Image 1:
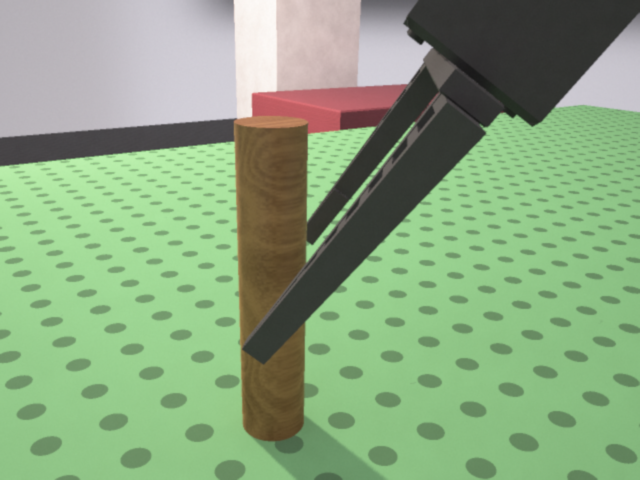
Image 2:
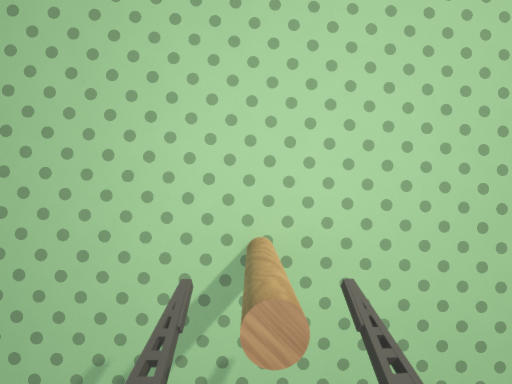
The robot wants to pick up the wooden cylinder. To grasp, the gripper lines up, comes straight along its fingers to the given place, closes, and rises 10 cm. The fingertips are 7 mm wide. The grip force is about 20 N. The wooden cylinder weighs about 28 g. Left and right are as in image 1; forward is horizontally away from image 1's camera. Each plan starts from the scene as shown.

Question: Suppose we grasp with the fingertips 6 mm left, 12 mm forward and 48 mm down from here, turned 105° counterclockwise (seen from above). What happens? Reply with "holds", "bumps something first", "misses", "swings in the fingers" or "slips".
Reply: slips

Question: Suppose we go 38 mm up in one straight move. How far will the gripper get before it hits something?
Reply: All the way
